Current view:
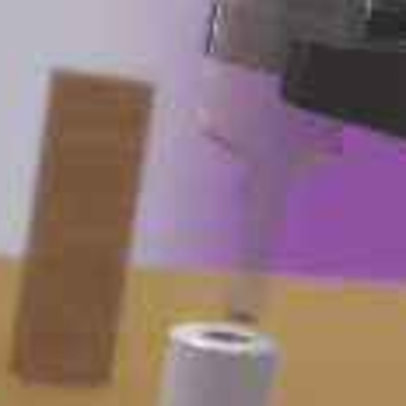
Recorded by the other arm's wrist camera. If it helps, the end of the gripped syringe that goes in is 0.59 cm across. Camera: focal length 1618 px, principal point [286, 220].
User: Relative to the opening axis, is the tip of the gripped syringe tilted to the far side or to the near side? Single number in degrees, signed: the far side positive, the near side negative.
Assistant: 0
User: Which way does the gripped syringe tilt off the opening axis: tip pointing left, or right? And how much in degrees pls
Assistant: 0°
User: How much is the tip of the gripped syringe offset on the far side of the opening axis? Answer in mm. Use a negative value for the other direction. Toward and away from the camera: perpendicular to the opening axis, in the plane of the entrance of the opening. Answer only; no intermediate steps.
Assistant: 0.5
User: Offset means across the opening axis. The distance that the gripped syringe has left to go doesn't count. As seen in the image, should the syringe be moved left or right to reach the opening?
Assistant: Left
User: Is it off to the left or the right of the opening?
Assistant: right
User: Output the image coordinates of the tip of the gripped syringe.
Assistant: [241, 317]
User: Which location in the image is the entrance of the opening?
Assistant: [225, 336]
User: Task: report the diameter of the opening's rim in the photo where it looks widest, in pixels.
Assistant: 53
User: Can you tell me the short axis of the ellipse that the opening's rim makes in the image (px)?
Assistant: 11
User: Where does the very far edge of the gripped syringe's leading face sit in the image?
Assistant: [241, 313]
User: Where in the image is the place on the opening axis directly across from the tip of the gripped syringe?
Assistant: [228, 316]
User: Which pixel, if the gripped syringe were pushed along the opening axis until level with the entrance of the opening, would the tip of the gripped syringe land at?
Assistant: [237, 337]
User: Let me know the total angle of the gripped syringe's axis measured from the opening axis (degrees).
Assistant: 0
